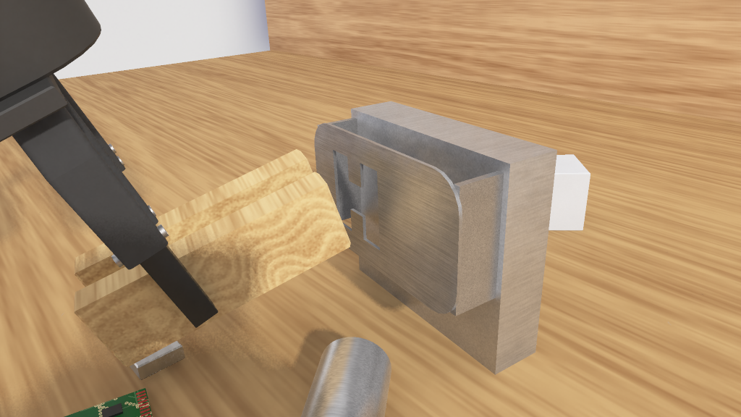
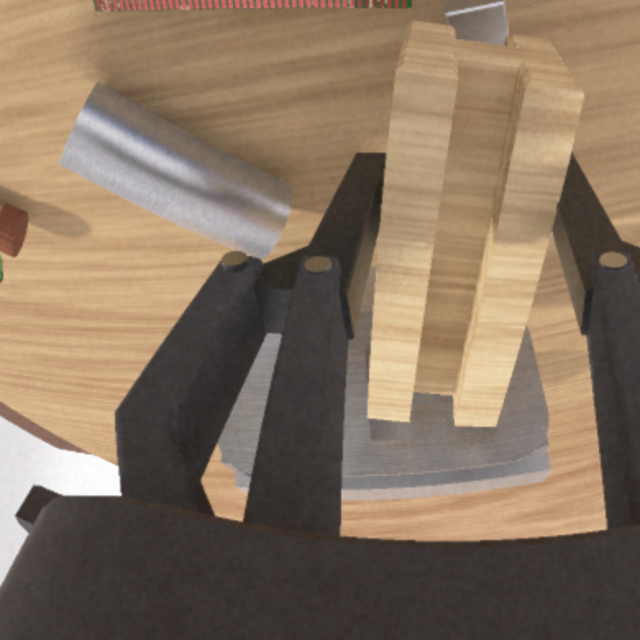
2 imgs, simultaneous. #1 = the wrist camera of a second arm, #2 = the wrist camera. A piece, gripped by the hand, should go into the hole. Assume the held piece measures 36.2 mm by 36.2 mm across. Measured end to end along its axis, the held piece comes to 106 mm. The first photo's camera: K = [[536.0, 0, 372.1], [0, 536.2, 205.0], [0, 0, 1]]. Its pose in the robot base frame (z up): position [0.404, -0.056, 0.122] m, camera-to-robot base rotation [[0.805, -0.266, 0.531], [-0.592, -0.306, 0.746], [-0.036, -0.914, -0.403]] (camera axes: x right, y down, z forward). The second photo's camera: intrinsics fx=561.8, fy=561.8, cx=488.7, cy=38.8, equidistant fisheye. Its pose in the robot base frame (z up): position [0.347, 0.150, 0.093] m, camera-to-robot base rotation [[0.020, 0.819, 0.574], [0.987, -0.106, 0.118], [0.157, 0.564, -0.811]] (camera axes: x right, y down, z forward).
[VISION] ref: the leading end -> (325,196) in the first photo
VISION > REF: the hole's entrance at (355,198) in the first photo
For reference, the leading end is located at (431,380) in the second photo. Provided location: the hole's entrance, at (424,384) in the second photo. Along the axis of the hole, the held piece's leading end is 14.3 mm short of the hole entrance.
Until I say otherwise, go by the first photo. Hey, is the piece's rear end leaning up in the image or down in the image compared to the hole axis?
down

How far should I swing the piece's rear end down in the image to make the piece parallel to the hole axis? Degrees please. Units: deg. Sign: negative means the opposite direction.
-12

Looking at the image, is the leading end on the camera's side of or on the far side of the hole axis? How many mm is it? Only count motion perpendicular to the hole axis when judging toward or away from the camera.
1 mm to the far side

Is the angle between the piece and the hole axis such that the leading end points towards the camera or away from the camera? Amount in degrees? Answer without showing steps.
18° towards

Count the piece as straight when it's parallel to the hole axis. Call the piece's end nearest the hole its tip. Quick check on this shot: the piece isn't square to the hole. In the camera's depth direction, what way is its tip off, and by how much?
Toward the camera, 18°

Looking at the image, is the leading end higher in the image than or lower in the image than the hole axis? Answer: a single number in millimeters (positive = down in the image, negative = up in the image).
-5

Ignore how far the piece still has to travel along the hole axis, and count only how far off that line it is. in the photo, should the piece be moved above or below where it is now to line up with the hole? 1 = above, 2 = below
2

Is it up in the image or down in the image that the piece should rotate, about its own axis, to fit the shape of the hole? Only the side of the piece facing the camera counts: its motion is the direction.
up
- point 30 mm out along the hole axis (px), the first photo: (297,215)
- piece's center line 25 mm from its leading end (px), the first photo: (275,221)
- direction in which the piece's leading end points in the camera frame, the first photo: [0.87, -0.46, 0.19]
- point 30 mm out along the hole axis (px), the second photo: (417,349)
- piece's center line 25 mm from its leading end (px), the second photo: (440,325)
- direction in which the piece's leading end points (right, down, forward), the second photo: [-0.16, 0.95, 0.25]
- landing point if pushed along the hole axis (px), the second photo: (433,394)
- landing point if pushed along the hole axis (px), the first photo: (352,188)

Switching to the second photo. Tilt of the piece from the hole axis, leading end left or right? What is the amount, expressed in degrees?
11° left

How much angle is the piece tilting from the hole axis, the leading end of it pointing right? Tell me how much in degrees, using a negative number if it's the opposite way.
-11
